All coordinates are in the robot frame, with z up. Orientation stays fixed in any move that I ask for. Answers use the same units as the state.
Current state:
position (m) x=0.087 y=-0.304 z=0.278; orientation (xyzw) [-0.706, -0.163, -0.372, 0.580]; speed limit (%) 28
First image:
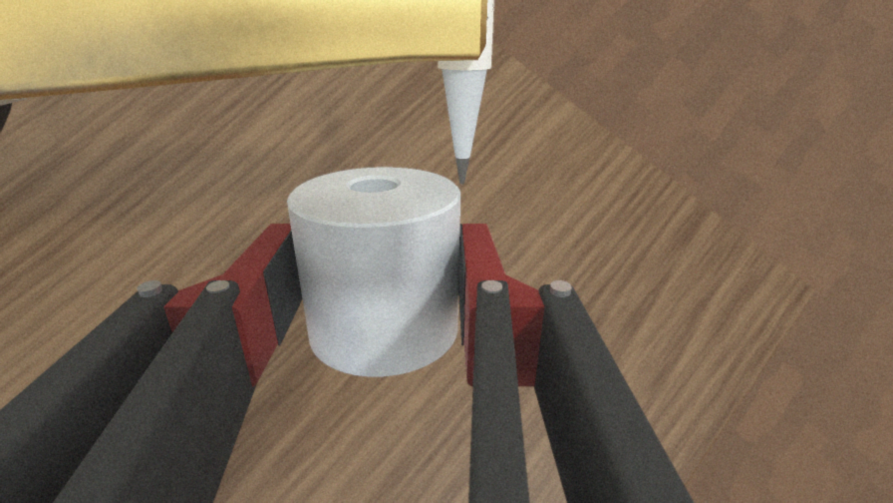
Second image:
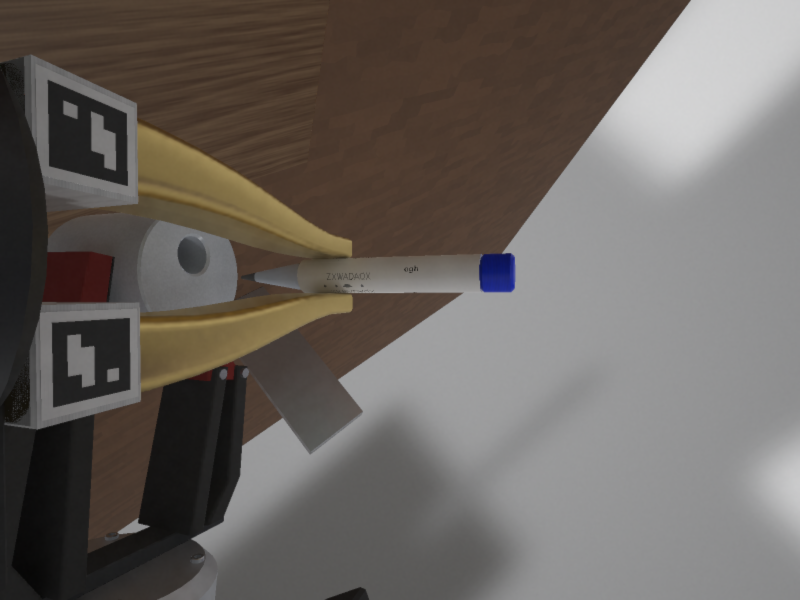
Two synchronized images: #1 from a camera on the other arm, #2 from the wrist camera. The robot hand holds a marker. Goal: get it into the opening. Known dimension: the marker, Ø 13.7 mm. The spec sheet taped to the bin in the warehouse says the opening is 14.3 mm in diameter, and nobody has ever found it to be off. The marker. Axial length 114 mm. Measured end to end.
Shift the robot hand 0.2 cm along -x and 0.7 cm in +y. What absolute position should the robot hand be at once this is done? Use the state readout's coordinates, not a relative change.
x=0.085 y=-0.297 z=0.278
